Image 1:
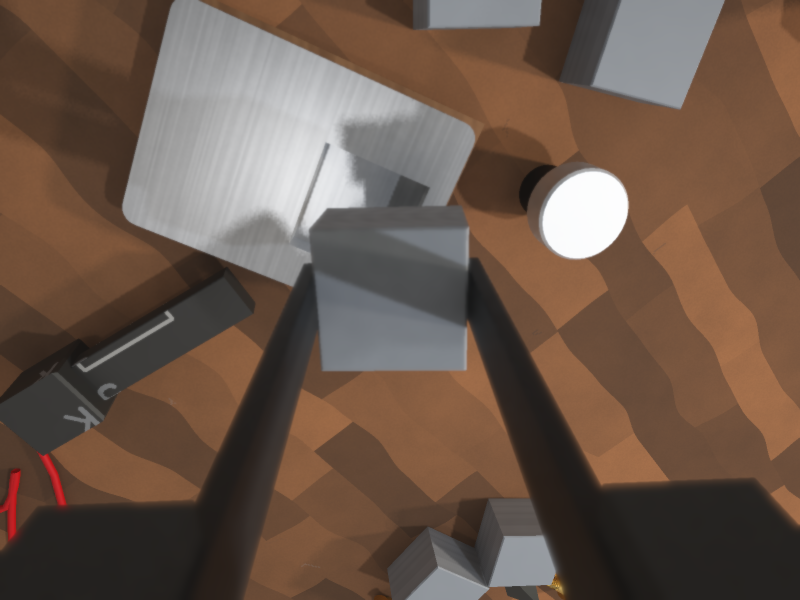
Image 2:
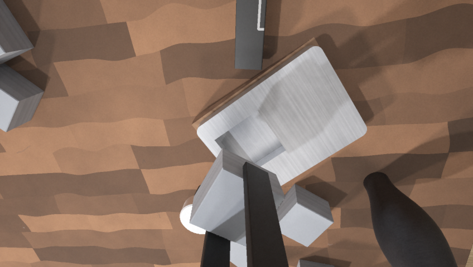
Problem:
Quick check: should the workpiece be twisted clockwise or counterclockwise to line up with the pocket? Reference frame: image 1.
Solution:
clockwise
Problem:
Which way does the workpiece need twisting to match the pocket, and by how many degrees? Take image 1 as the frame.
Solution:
Clockwise, 25°
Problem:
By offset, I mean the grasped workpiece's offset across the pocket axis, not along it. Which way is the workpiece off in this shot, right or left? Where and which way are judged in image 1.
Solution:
It's off to the right.
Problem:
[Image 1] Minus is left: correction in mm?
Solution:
-12.6 mm
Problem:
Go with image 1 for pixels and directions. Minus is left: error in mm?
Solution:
12.6 mm
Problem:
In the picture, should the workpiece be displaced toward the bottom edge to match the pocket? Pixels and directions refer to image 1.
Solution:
No
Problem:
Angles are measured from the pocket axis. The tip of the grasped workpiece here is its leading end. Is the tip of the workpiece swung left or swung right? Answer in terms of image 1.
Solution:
It's swung right.
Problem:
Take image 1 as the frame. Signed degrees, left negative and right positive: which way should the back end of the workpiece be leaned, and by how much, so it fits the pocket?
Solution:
+2°
